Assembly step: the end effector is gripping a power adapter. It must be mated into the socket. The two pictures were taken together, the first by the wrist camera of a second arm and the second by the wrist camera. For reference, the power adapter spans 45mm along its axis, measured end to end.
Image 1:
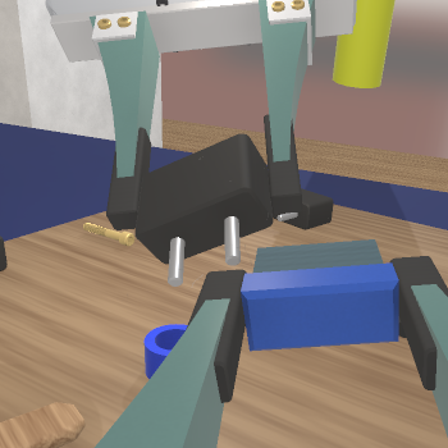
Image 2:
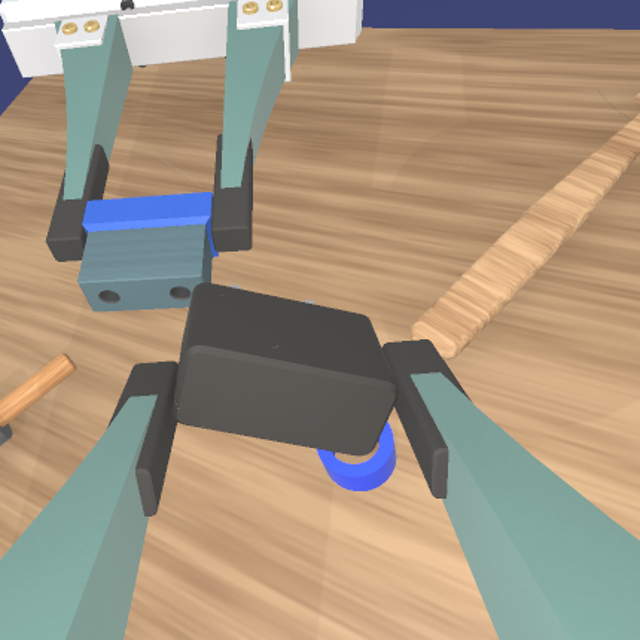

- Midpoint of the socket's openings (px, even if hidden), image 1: [317, 264]
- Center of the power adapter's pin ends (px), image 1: [203, 272]
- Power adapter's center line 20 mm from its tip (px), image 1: [204, 223]
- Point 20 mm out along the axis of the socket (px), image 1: [315, 237]
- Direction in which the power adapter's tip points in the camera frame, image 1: [0.10, 0.77, -0.63]
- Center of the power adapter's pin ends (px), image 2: [271, 298]
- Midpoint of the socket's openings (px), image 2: [144, 295]
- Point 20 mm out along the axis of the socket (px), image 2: [135, 360]
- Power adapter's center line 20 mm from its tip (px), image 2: [276, 339]
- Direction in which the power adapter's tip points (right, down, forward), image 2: [0.01, -0.52, 0.86]
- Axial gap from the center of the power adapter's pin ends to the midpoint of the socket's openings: 2.4 mm
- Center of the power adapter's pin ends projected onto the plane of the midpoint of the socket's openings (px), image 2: [271, 291]
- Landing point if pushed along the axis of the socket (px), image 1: [202, 276]
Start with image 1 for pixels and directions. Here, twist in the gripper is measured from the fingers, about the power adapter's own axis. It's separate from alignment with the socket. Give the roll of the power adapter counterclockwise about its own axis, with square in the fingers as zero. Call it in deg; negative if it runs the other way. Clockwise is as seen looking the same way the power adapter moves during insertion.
-19.4
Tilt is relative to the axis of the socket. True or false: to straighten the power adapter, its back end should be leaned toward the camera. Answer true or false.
false
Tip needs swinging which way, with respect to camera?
Toward the camera.
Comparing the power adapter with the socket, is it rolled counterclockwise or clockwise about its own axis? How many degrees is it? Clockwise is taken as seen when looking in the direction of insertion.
19.2° clockwise
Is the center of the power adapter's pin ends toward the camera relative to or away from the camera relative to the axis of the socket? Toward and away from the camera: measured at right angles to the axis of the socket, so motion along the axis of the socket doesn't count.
Away
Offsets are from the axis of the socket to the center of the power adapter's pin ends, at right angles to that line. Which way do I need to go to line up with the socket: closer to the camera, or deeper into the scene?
Closer to the camera.
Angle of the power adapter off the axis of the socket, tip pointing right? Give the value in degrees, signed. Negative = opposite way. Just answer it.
+10.6
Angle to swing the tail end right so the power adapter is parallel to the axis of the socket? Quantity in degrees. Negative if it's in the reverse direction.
+10.6
